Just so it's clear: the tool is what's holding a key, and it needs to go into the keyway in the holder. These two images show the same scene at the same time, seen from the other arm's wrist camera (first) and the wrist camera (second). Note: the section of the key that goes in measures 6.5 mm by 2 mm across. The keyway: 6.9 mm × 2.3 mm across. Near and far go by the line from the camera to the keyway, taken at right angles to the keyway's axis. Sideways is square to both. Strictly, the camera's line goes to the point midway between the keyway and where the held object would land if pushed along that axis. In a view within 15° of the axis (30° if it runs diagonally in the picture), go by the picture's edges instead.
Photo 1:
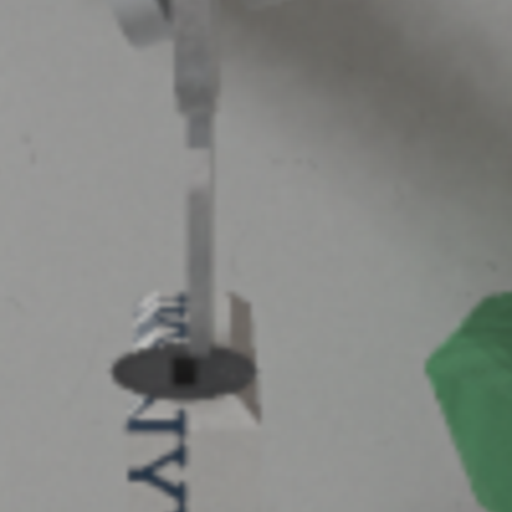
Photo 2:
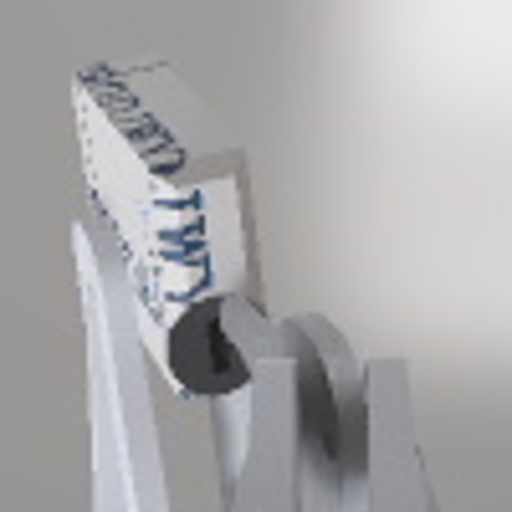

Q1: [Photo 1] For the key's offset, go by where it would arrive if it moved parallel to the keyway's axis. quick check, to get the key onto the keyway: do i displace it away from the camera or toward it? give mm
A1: toward the camera, 3.5 mm

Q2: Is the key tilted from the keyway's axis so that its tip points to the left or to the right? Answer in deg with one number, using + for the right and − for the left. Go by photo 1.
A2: 0

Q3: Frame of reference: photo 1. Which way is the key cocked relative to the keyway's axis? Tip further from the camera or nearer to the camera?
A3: nearer

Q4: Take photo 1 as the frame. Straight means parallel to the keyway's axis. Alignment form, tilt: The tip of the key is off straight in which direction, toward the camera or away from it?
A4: The tip is off straight by 6° toward the camera.
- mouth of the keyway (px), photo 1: [184, 371]
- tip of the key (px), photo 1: [200, 352]
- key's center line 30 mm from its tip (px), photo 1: [198, 9]
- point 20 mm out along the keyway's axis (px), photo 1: [183, 146]
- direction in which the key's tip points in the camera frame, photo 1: [0.01, 0.99, 0.16]
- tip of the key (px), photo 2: [228, 315]
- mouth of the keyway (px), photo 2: [219, 345]
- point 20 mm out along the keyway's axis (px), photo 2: [279, 426]
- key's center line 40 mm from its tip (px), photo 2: [357, 452]
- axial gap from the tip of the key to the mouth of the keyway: 0.3 mm
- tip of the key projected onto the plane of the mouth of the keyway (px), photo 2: [227, 314]
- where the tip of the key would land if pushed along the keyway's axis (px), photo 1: [200, 355]

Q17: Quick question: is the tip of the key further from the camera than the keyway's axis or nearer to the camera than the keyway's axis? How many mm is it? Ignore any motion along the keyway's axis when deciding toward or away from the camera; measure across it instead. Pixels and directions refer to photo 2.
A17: nearer, 2.6 mm

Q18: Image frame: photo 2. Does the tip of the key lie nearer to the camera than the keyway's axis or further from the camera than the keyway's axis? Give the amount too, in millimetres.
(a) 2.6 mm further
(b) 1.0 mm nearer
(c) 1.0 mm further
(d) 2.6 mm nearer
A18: d
